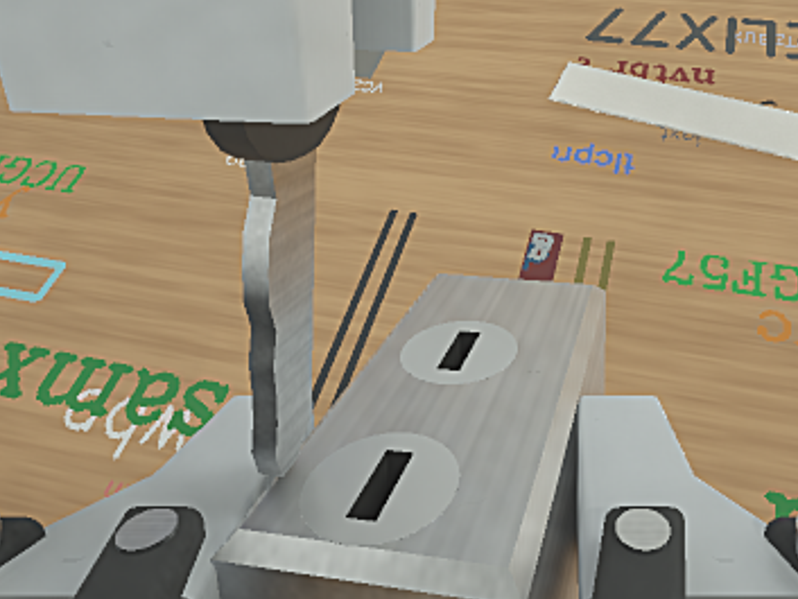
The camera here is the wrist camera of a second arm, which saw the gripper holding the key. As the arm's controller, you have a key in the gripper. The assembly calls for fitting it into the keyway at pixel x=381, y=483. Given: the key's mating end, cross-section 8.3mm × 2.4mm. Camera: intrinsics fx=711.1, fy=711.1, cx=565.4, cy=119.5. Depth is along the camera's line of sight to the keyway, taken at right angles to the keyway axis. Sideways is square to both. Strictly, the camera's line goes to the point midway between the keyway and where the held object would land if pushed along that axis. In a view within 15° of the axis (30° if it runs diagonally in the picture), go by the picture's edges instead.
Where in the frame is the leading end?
(277,466)
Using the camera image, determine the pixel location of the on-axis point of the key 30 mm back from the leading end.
(280,159)
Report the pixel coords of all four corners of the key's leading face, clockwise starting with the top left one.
(273,456), (296,460), (282,477), (258,473)
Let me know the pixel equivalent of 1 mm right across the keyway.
11.4
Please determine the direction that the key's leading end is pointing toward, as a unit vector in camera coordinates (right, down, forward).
[-0.08, 0.98, 0.17]
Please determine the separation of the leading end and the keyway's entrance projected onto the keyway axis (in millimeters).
0.5 mm
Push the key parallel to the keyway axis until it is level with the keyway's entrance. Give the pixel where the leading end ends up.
(278,471)
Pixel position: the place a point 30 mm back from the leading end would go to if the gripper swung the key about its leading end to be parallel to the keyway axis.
(243,163)
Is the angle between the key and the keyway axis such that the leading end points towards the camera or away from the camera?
Towards
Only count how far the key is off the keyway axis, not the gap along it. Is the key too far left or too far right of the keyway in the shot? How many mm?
Left, 8.9 mm
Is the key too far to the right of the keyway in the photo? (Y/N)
N
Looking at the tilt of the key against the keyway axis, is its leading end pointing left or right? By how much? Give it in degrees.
Left, 6°
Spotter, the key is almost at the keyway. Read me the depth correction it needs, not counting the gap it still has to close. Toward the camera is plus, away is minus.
+5.2 mm
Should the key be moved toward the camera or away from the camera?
toward the camera
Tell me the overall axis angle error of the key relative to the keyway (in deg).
6°
